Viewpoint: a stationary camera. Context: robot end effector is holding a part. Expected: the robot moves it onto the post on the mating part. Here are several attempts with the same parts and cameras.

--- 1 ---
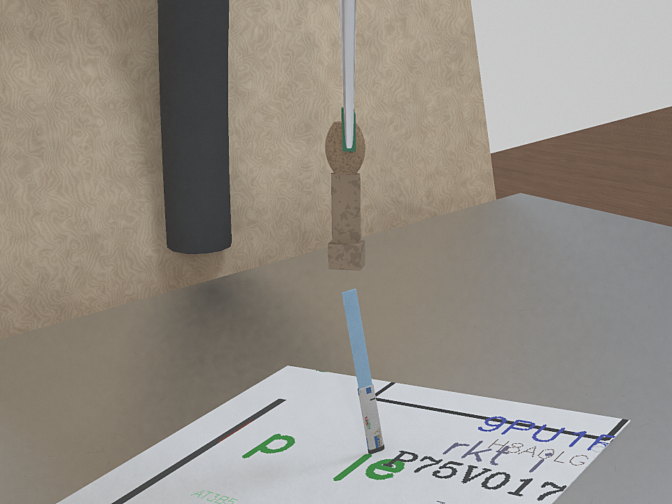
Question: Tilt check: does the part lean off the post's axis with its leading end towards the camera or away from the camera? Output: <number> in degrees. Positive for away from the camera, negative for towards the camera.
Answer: -1

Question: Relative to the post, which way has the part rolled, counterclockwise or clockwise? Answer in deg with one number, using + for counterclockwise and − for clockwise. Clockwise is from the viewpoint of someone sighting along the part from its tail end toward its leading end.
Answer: -37

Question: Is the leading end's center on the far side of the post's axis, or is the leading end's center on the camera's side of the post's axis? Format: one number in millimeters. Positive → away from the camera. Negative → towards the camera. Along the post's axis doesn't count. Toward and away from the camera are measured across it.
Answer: +11

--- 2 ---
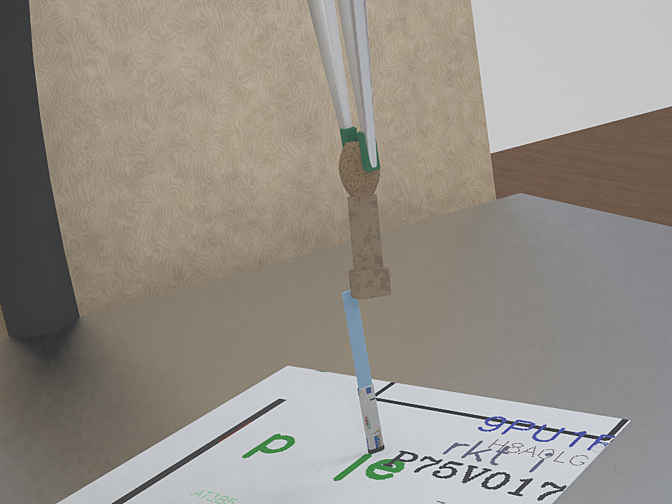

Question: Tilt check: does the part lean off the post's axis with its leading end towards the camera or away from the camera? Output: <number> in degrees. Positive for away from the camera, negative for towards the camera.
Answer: -10

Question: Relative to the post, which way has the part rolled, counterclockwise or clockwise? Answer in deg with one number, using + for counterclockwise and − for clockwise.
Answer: -3

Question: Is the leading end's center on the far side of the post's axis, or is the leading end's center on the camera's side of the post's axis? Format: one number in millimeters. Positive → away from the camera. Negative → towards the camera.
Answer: -26
